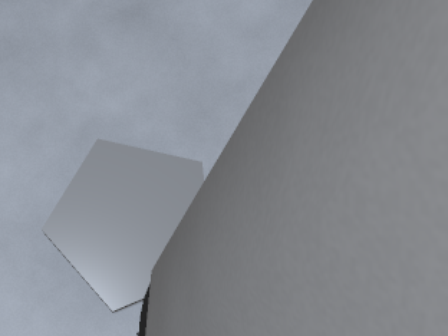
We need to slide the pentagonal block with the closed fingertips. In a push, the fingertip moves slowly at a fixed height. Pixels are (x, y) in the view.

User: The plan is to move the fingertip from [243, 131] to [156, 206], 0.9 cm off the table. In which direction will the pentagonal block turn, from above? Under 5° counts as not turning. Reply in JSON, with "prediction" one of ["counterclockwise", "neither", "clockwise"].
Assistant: {"prediction": "neither"}
